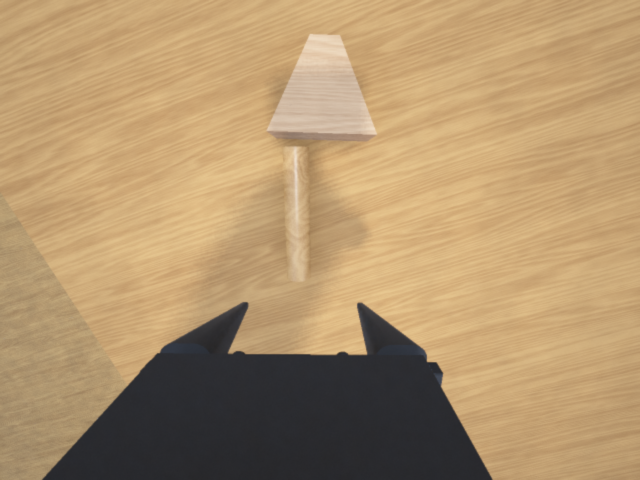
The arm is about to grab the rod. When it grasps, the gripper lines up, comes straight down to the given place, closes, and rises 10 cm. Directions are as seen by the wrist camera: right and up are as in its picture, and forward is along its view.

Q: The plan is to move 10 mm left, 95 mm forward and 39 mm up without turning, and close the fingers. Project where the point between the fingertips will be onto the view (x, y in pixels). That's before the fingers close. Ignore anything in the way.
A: (299, 234)

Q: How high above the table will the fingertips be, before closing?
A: 20 mm

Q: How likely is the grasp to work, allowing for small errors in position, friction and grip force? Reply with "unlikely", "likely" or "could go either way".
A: could go either way
